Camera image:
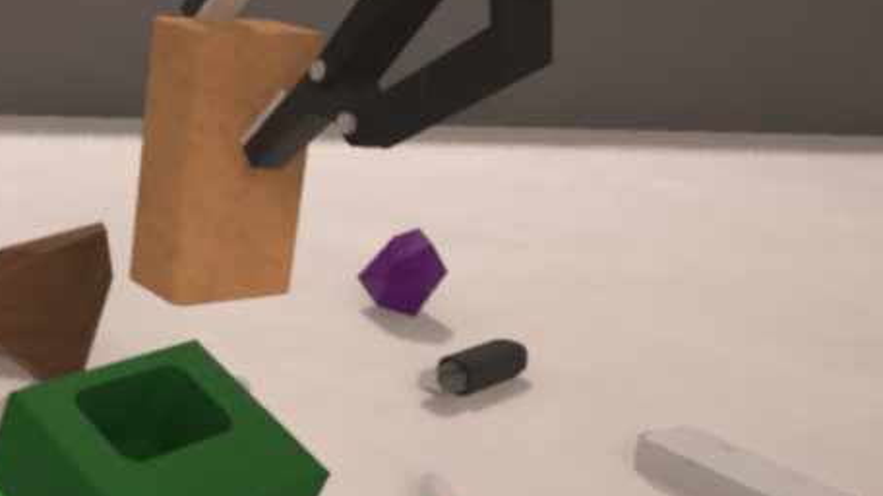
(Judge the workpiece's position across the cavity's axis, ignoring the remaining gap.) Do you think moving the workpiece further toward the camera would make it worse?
No

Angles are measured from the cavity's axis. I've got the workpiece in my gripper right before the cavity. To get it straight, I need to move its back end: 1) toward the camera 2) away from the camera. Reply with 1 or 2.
1

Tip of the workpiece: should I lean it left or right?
Left.
